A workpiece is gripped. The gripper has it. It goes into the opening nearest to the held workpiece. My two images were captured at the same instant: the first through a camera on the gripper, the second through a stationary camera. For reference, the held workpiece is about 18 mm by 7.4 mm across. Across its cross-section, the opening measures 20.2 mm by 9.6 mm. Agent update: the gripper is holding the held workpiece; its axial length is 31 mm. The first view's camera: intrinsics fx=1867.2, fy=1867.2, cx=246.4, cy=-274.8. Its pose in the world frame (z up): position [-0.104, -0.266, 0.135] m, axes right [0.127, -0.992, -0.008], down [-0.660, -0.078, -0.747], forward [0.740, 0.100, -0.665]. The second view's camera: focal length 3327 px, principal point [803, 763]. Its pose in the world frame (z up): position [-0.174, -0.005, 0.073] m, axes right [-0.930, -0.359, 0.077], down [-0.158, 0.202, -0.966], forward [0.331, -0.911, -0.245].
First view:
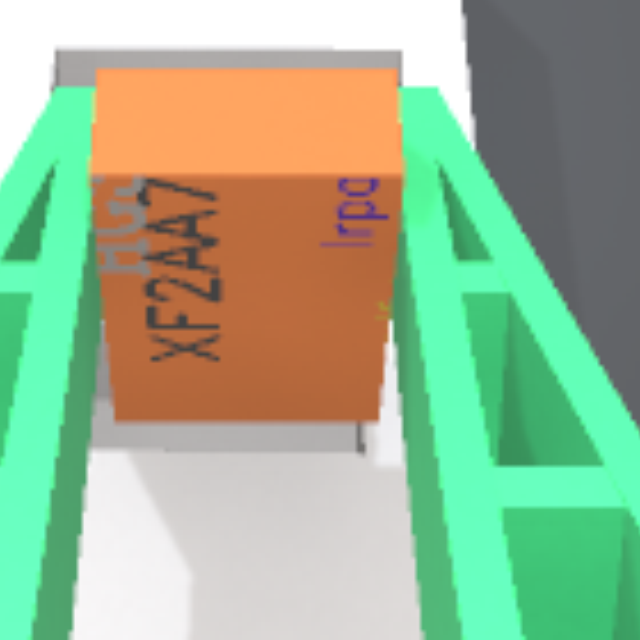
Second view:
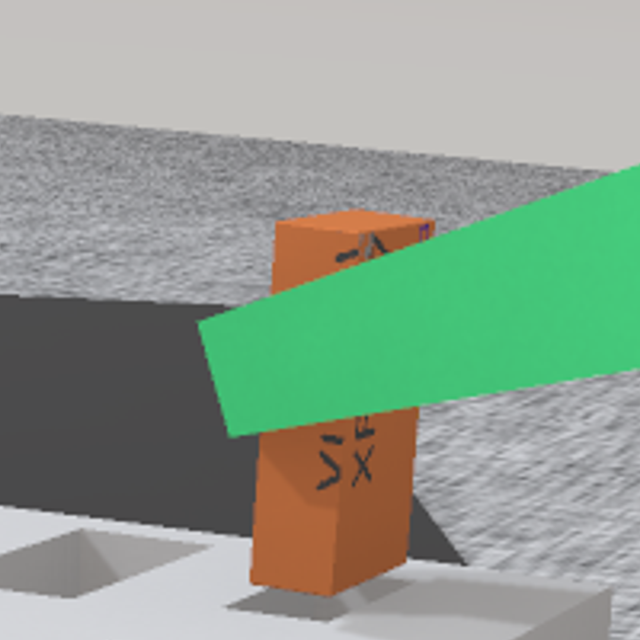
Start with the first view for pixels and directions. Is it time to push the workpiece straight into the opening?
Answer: No. Move the workpiece 2 mm to the left. Then slide it straight in.

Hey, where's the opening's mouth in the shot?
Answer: [218, 386]

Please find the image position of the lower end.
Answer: [246, 373]

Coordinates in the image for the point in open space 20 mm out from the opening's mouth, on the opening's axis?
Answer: [212, 223]

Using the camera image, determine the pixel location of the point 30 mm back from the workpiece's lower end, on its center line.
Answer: [246, 125]

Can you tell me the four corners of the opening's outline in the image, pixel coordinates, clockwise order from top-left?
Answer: [79, 322], [360, 325], [364, 453], [67, 450]

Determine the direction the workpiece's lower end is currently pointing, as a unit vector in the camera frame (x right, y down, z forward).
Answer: [0.00, 0.72, 0.69]

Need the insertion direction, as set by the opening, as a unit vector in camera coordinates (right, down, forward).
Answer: [0.01, 0.75, 0.66]

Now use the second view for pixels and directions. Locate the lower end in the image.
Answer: [329, 574]

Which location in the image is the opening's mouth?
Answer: [321, 594]

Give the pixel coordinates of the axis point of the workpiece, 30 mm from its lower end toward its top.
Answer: [357, 227]

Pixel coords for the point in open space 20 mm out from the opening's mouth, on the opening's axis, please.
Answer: [331, 363]

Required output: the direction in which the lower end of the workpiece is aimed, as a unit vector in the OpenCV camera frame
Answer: [-0.11, 0.96, 0.24]

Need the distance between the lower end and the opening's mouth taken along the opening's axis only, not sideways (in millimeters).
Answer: 1 mm

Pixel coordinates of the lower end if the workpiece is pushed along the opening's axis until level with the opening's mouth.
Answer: [329, 590]

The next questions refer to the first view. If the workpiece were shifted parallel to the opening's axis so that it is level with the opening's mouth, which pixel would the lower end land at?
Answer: [247, 384]

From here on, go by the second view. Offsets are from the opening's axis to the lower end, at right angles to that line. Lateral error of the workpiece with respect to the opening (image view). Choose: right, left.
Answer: Right
